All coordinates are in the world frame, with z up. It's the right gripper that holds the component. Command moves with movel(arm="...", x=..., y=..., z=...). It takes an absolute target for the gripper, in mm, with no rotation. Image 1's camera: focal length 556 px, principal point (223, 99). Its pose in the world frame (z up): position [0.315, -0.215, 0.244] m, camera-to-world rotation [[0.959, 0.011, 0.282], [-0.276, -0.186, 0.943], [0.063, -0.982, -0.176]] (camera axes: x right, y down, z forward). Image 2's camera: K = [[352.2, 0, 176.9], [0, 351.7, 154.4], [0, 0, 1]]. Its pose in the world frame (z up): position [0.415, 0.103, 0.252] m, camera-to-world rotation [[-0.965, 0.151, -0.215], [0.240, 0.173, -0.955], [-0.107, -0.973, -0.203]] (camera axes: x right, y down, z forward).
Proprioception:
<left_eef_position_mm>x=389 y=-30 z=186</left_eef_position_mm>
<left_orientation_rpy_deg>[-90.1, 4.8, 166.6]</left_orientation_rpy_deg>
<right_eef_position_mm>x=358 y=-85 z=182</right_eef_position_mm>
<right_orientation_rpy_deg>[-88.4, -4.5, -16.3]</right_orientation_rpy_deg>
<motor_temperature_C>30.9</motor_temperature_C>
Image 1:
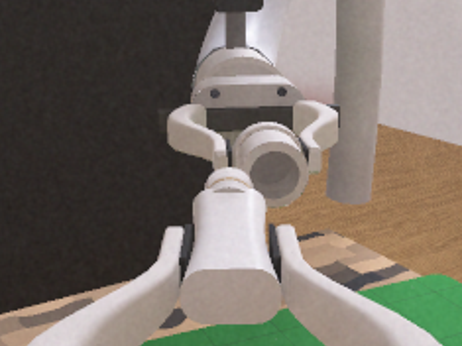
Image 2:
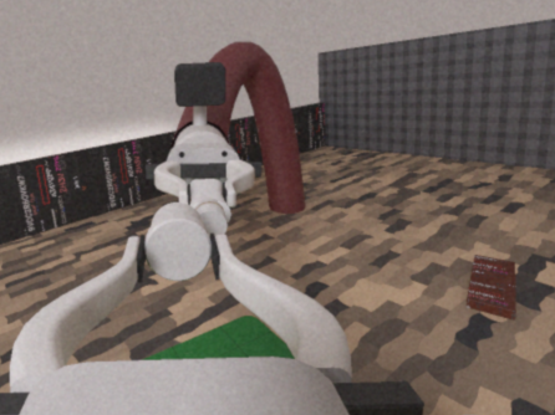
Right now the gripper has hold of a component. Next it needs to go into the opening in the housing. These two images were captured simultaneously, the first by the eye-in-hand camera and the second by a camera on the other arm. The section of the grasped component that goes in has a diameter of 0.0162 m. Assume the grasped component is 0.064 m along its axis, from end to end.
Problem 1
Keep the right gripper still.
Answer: movel(arm="right", x=358, y=-85, z=182)

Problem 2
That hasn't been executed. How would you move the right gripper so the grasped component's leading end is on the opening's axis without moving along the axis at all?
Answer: movel(arm="right", x=373, y=-89, z=186)
